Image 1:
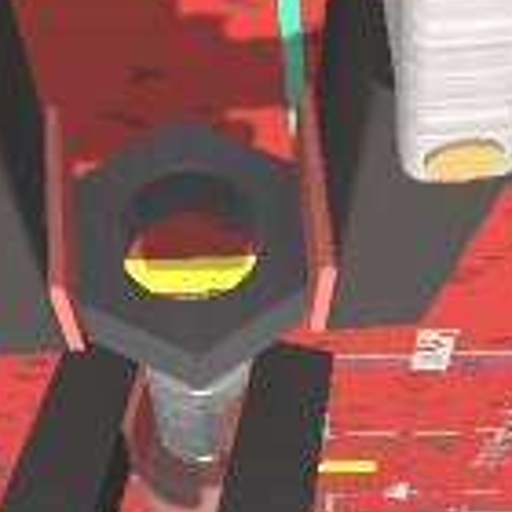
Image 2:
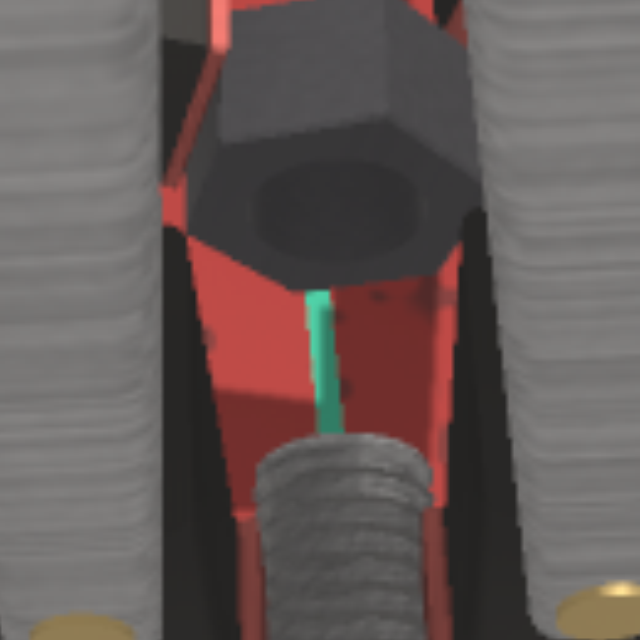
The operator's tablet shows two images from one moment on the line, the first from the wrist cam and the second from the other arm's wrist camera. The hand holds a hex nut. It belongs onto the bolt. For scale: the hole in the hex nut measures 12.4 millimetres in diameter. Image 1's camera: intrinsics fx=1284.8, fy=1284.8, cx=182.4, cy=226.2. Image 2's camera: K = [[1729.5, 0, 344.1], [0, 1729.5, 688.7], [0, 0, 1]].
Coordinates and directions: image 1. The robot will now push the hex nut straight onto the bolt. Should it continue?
Yes. It's lined up and straight, so guide it straight on.
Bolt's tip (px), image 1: (195, 342)
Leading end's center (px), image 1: (191, 275)
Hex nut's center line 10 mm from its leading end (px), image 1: (189, 231)
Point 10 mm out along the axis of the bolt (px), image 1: (193, 310)
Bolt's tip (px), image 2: (343, 470)
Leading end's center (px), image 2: (337, 213)
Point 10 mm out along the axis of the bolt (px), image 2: (339, 336)
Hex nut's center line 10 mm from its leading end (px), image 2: (334, 92)
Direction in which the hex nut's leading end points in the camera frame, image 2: [0.02, 0.95, -0.32]
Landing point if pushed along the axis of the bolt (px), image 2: (343, 470)
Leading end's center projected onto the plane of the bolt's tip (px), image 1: (196, 342)
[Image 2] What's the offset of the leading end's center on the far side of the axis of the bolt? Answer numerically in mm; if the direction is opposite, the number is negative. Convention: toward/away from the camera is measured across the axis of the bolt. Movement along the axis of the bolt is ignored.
-0.1
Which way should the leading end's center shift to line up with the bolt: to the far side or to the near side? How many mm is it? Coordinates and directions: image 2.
Far side, 0.1 mm
